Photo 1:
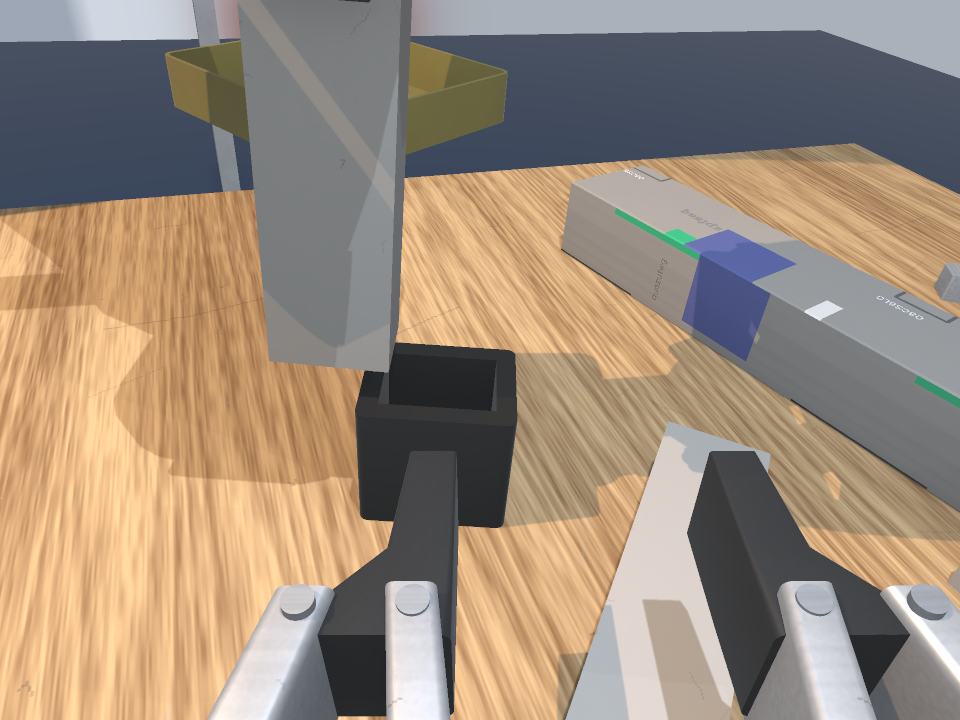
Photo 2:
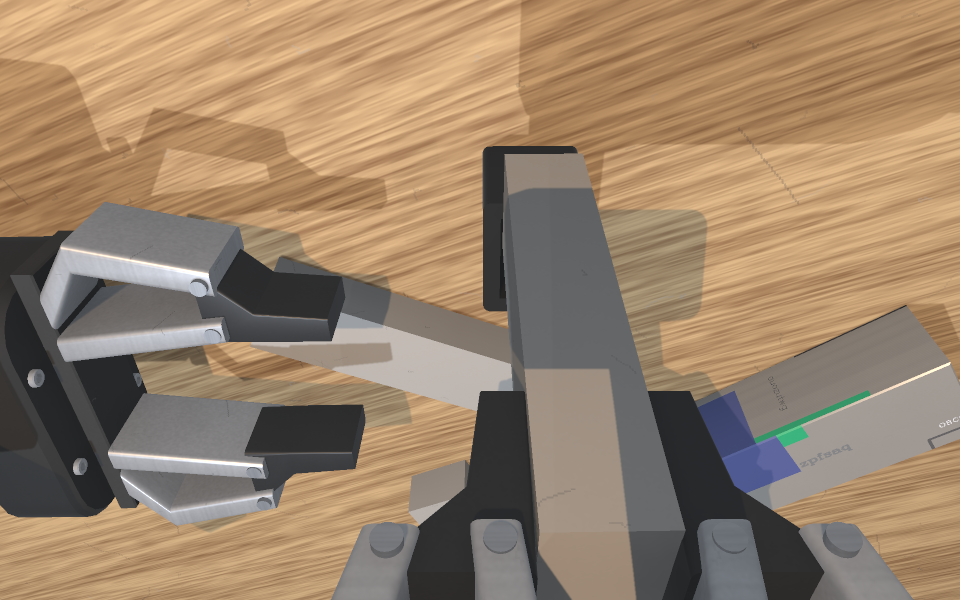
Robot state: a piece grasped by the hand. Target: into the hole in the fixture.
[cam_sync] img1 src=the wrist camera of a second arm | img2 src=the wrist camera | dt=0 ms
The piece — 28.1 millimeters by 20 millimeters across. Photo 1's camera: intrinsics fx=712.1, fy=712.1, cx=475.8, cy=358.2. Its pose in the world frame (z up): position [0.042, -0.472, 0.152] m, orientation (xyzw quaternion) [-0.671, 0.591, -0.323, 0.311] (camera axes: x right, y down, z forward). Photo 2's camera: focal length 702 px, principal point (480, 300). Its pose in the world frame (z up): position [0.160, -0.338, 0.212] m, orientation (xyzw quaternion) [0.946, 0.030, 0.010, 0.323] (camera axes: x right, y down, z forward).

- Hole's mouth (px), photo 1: (440, 380)
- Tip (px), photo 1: (337, 343)
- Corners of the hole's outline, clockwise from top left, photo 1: (388, 353), (496, 360), (496, 411), (377, 403)
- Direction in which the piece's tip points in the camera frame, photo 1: [-0.10, 0.81, 0.58]
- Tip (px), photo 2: (540, 201)
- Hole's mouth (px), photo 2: (534, 260)
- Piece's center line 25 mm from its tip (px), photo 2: (549, 256)
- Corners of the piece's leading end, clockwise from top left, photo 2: (504, 154), (582, 153), (573, 244), (502, 244)
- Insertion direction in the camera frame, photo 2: [0.00, -0.61, 0.79]
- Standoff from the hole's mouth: 9.9 mm
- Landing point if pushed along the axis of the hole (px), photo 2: (538, 183)
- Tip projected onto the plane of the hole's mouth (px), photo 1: (339, 374)
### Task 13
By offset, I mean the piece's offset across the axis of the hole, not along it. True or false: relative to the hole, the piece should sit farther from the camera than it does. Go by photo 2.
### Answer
True
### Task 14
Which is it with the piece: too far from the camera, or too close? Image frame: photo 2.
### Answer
Too close to the camera, 25.6 mm.
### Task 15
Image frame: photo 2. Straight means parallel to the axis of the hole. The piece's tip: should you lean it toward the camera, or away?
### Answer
away
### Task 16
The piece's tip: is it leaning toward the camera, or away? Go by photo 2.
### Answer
toward
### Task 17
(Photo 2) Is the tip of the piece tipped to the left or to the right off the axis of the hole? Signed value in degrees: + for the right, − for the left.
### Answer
-0.7
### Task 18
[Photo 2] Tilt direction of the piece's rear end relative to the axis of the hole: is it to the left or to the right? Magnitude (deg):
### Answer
0.7° right
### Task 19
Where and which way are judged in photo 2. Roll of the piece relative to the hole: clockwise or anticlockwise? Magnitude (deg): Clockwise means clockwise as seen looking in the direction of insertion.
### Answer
0.3° clockwise
